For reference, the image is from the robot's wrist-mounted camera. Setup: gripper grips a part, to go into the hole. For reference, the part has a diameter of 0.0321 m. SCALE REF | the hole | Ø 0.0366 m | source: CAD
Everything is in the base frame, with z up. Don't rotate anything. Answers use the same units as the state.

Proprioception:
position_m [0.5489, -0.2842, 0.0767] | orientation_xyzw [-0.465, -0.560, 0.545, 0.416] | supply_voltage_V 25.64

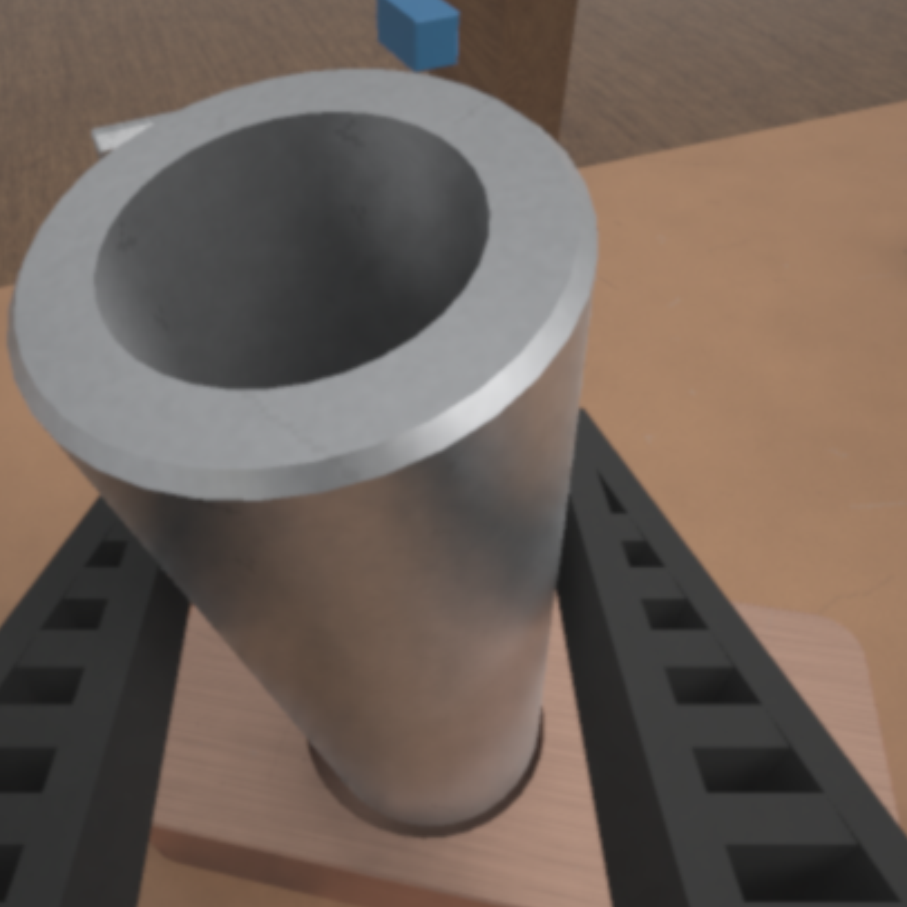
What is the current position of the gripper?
[0.5489, -0.2842, 0.0767]

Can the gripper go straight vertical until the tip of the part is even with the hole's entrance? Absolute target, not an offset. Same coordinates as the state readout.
[0.5489, -0.2842, 0.0735]

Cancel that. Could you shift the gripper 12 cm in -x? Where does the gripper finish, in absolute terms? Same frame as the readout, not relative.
[0.4289, -0.2842, 0.0767]
